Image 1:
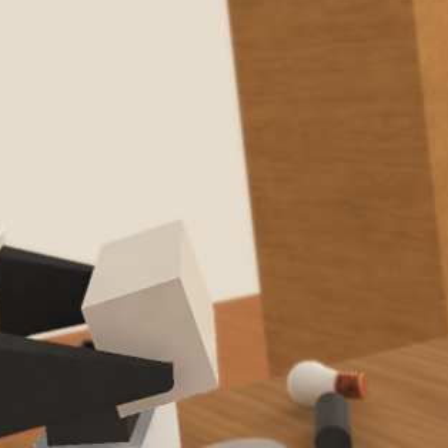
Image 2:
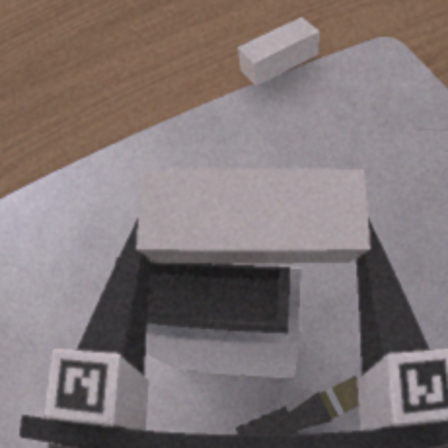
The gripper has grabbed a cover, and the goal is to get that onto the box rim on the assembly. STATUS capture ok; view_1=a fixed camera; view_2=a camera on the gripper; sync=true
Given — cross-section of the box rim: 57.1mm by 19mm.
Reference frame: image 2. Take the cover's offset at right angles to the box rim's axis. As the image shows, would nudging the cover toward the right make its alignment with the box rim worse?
Yes
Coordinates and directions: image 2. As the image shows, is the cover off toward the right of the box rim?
Yes
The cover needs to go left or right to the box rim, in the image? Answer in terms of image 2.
Left
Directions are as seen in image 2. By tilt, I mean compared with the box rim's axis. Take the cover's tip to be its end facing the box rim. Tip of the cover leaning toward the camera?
No
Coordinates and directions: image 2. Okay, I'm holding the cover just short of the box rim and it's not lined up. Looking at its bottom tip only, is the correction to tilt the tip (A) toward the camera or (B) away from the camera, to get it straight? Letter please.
A
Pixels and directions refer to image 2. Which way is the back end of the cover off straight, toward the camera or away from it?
Toward the camera, by 13°.
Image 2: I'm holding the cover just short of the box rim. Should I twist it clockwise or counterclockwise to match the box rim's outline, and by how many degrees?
Clockwise, 4 degrees.
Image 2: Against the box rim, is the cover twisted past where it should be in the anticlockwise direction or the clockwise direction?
anticlockwise
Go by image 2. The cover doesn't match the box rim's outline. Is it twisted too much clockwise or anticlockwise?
anticlockwise
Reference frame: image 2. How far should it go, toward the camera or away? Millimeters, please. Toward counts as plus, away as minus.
+11.5 mm
